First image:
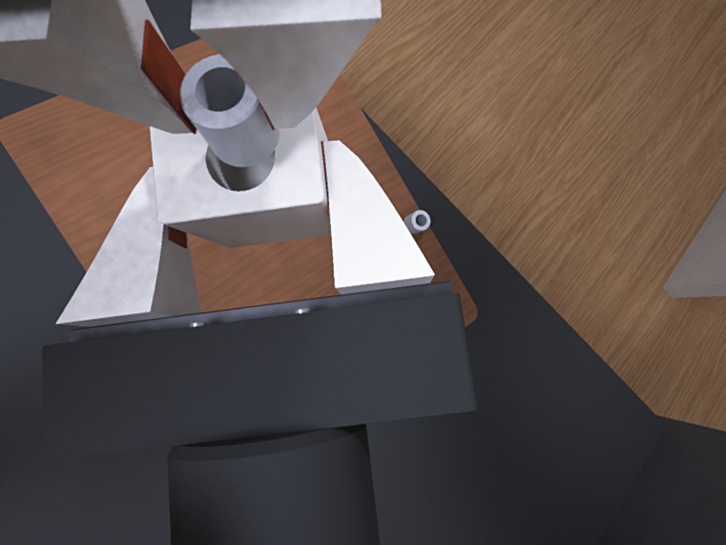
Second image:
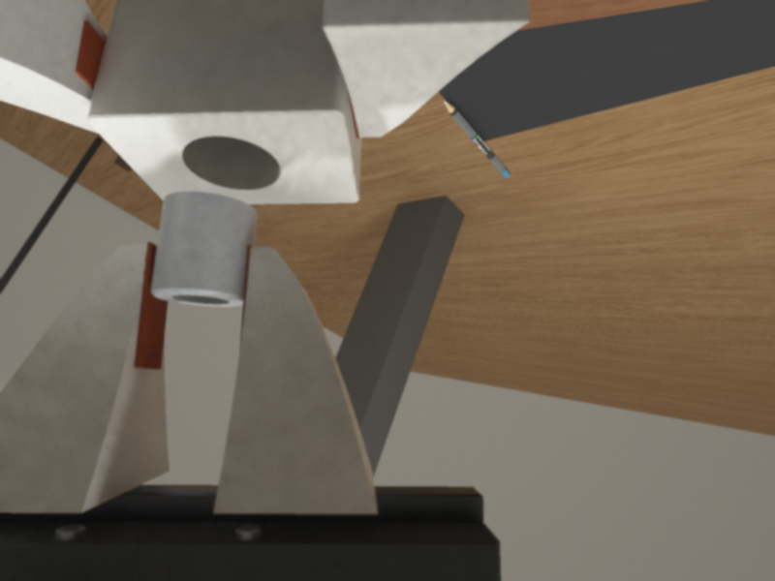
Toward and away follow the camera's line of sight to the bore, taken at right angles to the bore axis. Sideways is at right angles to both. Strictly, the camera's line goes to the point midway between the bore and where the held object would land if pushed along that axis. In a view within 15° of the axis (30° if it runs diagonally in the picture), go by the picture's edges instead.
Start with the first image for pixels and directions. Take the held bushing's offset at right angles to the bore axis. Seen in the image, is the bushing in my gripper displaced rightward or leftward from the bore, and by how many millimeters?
Rightward, 4.7 mm
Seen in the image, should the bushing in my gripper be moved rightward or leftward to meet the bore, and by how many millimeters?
Leftward, 4.7 mm
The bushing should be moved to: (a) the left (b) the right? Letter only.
a
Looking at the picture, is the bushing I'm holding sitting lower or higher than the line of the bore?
higher
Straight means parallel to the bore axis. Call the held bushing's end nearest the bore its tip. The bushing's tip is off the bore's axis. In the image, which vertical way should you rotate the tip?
Up
